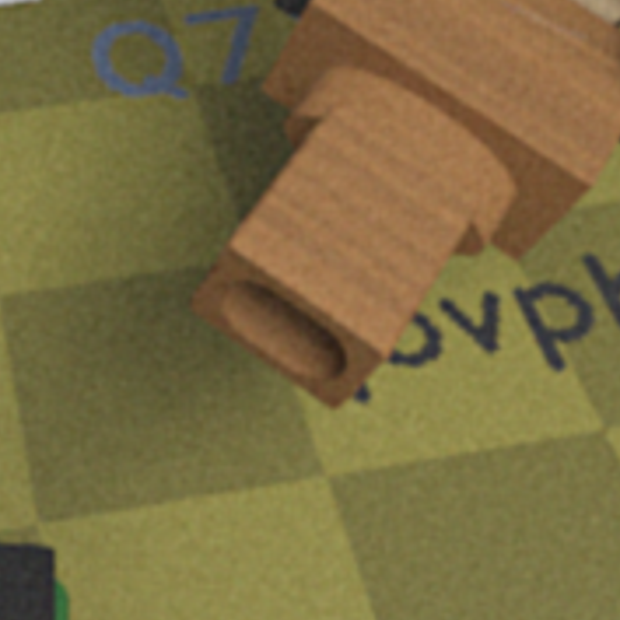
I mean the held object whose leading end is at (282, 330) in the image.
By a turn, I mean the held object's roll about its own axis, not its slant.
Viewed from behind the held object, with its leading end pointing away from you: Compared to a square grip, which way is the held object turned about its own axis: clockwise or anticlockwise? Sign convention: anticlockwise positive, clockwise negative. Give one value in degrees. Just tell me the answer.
18
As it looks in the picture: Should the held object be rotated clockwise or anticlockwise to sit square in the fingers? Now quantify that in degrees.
Anticlockwise, 18°
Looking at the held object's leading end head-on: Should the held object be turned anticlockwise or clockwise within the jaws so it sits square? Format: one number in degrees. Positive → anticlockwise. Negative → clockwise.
18
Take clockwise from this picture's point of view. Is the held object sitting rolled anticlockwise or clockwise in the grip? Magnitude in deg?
Clockwise, 18°
